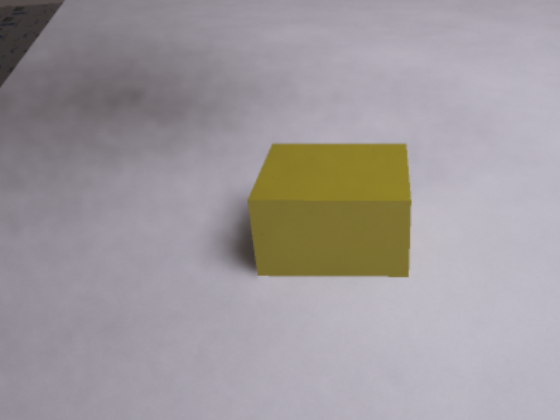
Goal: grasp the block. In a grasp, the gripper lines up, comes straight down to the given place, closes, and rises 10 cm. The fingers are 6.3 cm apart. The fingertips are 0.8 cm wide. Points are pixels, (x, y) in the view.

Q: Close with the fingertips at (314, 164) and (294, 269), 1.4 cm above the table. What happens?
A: It's held firmly, and lifts cleanly.
